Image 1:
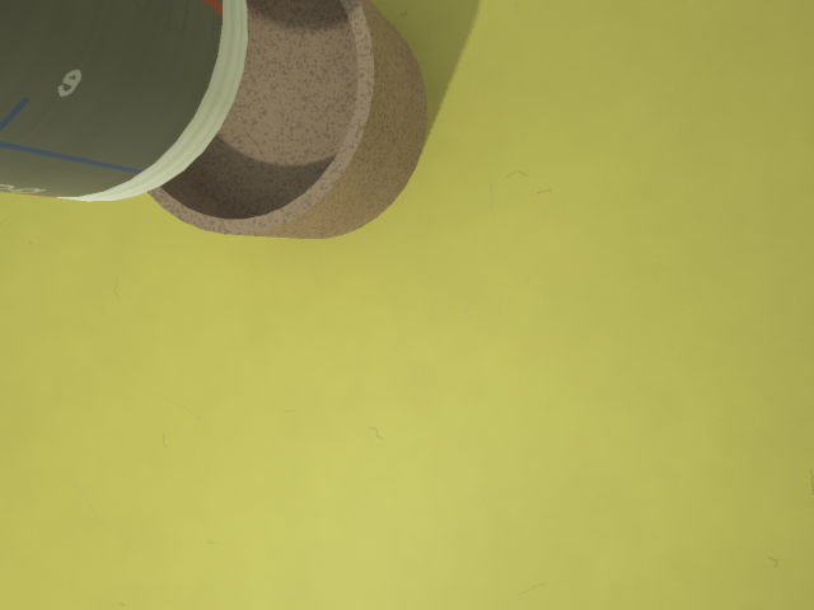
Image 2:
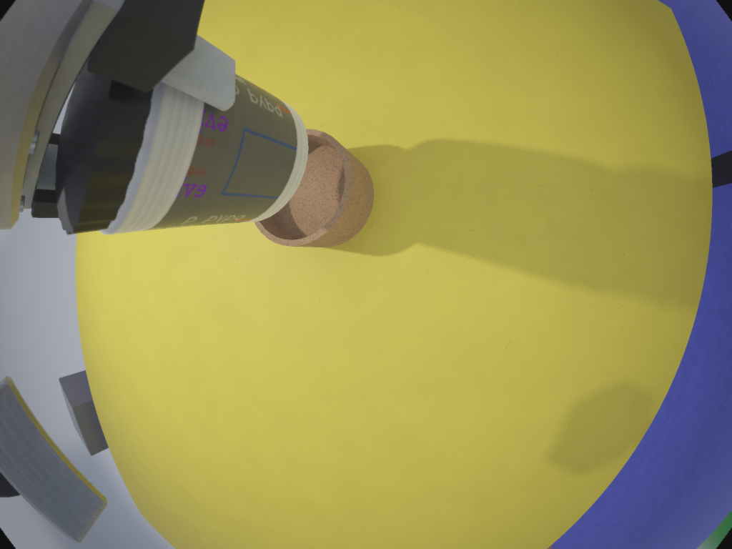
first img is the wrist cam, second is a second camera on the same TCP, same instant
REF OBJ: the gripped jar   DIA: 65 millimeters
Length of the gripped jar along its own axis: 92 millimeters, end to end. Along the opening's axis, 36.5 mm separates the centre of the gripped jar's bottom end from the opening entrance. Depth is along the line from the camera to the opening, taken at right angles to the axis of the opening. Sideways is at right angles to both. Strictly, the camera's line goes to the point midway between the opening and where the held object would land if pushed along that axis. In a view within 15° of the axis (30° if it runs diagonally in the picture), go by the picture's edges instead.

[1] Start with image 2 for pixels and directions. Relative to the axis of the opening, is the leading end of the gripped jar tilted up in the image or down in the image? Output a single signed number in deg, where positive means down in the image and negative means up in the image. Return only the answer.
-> -5
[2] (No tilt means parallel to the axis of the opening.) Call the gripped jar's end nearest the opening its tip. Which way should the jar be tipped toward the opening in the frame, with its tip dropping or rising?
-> dropping
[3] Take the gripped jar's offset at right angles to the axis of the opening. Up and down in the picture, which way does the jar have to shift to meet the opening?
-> Down
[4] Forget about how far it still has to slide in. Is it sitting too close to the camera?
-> No
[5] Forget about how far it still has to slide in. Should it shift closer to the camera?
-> Yes
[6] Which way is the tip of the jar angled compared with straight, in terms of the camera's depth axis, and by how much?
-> Away from the camera, 4°
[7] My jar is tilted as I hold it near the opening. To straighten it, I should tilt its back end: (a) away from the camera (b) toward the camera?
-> a
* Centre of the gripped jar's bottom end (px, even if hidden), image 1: (100, 38)
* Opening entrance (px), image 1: (233, 83)
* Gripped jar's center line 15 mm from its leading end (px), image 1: (44, 10)
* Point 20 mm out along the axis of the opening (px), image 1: (182, 60)
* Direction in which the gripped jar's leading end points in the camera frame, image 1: [0.19, -0.08, 0.98]
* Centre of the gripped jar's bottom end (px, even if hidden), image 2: (255, 159)
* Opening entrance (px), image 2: (294, 185)
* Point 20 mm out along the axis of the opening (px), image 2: (274, 178)
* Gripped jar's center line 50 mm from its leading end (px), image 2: (175, 142)
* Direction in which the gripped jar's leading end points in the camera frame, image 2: [0.28, -0.19, 0.94]
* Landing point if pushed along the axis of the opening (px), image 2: (292, 175)
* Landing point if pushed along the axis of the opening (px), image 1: (210, 84)
